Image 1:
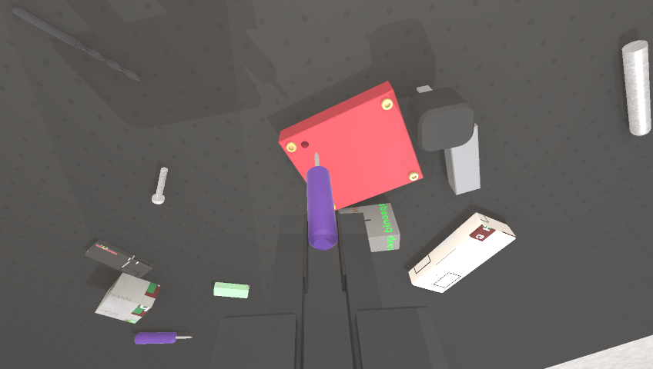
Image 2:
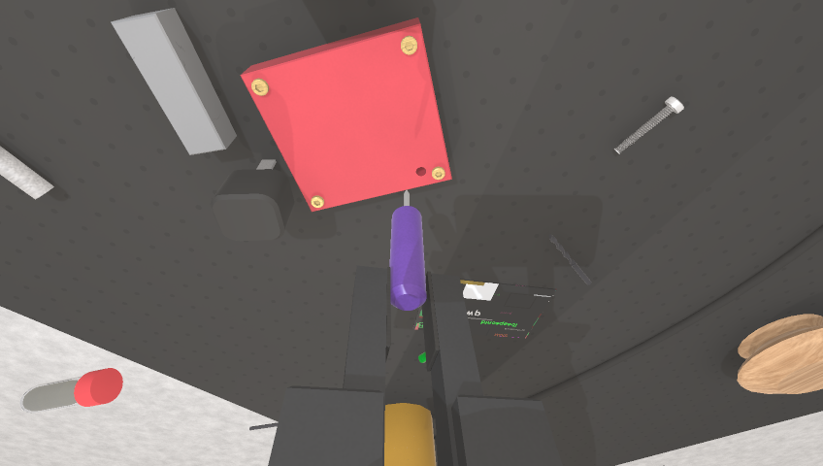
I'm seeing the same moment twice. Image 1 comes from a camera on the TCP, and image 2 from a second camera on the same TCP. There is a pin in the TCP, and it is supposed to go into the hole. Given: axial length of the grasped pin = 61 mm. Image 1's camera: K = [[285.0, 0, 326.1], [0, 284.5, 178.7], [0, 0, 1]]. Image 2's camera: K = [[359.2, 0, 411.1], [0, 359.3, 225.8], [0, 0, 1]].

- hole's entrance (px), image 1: (304, 144)
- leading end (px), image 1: (316, 152)
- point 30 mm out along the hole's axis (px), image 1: (303, 176)
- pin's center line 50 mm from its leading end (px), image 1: (321, 221)
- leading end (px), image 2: (406, 189)
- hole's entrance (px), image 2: (421, 171)
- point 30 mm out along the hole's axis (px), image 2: (426, 210)
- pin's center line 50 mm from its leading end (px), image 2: (407, 274)
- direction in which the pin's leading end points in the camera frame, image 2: [-0.01, -0.61, 0.79]
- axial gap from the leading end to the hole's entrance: 13 mm
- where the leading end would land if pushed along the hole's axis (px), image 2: (405, 174)
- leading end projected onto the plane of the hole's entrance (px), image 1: (316, 140)

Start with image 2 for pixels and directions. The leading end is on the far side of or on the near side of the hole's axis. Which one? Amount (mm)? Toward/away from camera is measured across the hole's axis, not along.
far side, 1 mm

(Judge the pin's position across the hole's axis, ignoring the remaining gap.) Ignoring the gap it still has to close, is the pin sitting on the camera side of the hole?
No

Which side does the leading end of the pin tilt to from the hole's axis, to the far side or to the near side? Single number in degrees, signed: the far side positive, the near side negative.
+1
